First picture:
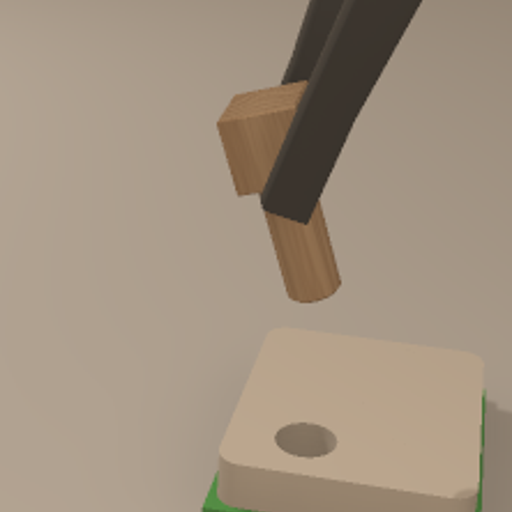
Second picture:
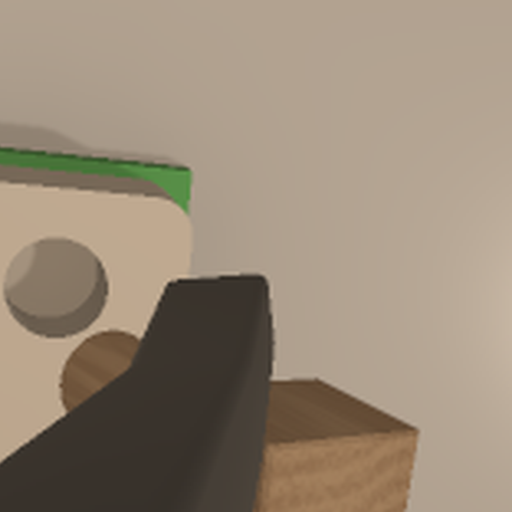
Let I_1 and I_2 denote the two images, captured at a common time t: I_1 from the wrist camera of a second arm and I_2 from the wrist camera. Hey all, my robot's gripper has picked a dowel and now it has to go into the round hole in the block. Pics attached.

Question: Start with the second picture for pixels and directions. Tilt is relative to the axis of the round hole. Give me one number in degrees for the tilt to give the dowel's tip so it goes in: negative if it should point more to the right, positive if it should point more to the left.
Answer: -17°
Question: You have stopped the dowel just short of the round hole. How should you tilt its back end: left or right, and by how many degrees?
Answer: Left, 17°
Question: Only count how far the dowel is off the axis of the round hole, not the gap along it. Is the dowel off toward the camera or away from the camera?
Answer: toward the camera
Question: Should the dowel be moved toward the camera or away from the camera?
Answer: away from the camera
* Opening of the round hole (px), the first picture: (306, 439)
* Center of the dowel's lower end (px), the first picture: (315, 291)
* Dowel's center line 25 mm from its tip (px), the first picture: (290, 201)
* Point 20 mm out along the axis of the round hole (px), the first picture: (310, 375)
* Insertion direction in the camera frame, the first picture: [-0.04, 0.91, 0.41]
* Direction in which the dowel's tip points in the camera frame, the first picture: [0.26, 0.88, 0.40]
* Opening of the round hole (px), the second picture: (56, 288)
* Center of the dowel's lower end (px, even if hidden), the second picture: (105, 379)
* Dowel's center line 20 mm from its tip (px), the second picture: (181, 428)
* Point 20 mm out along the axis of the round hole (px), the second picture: (74, 327)
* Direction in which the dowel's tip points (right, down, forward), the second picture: [-0.58, -0.38, 0.72]
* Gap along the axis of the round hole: 45 mm
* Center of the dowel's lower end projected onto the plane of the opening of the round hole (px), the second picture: (59, 281)
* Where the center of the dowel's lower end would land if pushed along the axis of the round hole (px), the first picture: (303, 442)
